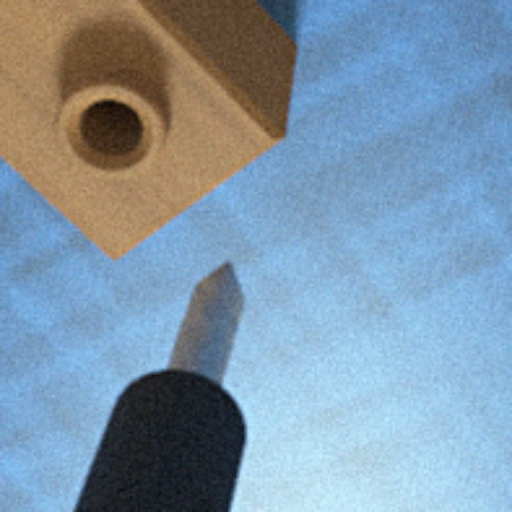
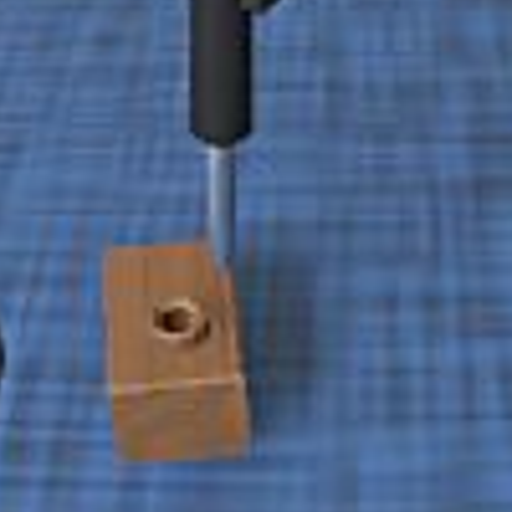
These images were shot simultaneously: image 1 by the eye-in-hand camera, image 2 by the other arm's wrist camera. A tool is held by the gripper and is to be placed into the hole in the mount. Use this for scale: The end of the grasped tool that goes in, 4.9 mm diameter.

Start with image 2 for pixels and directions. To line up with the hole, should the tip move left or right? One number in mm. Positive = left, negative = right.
+9.3

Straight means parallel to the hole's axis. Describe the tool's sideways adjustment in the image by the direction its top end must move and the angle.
Left, 5°

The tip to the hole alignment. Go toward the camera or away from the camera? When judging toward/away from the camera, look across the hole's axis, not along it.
Away

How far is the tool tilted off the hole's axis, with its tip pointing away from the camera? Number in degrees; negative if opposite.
-8

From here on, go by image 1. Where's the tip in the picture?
[228, 264]

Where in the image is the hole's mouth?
[109, 133]

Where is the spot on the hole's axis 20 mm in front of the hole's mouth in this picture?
[76, 238]

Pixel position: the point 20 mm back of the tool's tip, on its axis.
[197, 367]

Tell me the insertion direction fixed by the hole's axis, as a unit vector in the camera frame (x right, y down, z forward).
[0.17, -0.61, 0.78]

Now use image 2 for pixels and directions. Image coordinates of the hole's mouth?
[176, 316]

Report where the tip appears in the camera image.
[221, 273]

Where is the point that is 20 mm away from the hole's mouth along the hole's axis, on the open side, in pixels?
[166, 239]

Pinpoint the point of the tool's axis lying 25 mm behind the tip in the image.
[221, 153]

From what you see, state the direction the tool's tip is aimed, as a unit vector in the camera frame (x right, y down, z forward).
[-0.03, 0.90, 0.44]

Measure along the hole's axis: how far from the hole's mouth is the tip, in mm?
20.3 mm

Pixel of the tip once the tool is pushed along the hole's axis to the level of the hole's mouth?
[230, 352]

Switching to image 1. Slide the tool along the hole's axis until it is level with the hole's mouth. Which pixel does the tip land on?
[247, 154]

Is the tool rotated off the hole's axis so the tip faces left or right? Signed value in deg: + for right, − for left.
+4

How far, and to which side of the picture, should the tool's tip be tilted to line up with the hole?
4° to the left
